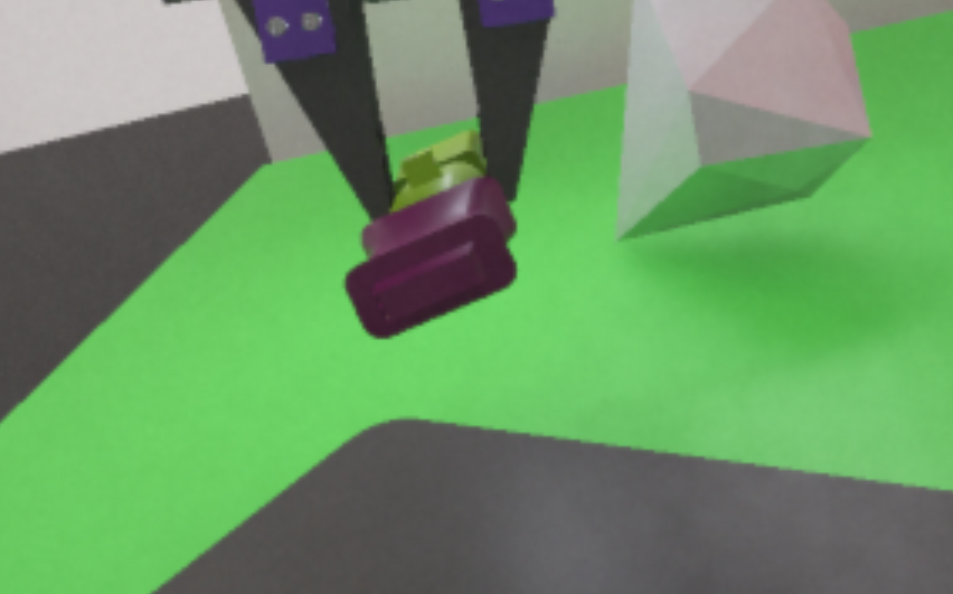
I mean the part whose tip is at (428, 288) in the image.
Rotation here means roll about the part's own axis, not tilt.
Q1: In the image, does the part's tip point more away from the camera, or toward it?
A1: Toward

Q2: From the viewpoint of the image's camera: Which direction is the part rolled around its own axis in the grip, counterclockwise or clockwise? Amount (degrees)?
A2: 15 deg counterclockwise

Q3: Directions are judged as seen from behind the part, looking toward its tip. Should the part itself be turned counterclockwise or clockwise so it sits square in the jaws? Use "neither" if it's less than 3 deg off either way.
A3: Counterclockwise

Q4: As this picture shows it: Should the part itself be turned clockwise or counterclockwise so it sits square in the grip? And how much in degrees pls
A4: 15 deg clockwise
